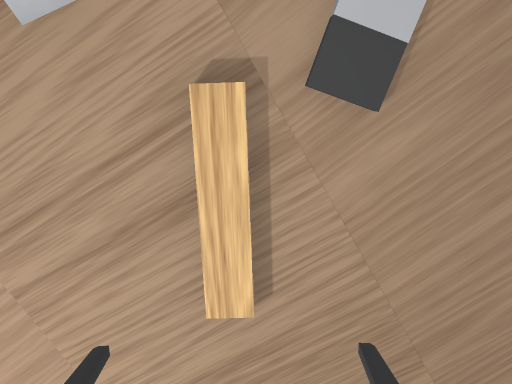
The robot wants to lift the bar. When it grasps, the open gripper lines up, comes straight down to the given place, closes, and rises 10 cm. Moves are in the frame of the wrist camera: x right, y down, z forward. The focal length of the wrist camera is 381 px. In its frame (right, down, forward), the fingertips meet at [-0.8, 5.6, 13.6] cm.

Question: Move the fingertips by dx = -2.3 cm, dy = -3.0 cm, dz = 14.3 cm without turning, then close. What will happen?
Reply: It's held firmly, and lifts cleanly.

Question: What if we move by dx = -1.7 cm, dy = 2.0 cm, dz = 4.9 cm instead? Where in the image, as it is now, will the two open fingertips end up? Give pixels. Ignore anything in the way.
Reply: [113, 349] and [295, 347]

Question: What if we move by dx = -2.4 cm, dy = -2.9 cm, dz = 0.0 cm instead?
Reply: [42, 269] and [291, 265]

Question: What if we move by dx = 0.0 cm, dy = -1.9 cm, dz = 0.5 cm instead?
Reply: [114, 293] and [354, 290]
